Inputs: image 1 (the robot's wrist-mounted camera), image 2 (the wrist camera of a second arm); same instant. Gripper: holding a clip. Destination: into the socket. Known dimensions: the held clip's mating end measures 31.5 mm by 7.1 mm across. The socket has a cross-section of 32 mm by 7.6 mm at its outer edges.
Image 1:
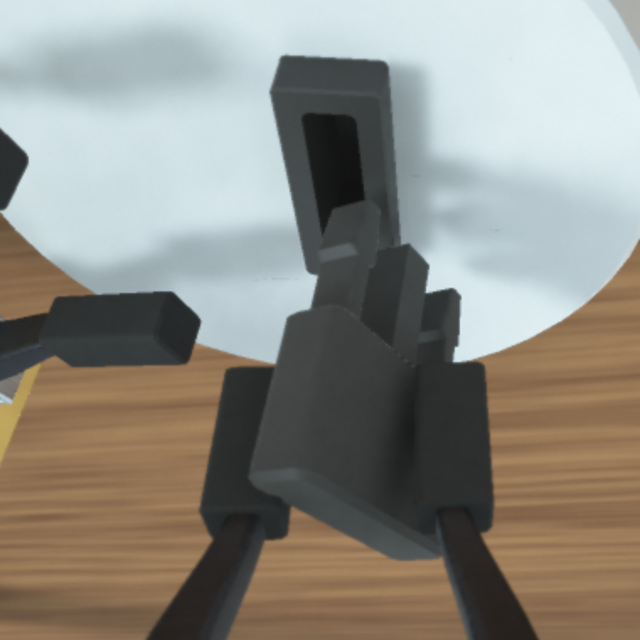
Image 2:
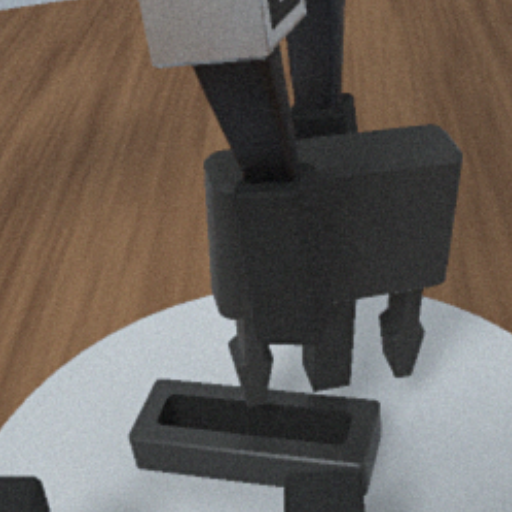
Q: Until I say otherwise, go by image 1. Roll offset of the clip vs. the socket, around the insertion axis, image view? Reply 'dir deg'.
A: ccw 28
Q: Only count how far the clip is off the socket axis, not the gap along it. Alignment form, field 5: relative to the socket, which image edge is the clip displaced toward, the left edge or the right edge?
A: Right edge
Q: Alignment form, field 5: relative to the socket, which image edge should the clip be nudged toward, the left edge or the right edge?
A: Left edge
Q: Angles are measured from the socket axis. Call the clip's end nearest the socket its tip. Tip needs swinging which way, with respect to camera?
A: Away from the camera.
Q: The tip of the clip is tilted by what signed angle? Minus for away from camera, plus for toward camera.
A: +6°
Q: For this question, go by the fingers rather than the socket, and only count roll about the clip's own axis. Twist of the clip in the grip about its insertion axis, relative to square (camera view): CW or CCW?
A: CCW
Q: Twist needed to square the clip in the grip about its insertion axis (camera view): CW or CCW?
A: CW
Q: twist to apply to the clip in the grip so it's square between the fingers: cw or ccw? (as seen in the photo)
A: cw
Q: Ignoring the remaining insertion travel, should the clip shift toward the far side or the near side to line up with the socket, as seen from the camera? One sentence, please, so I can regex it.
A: It should shift toward the near side.
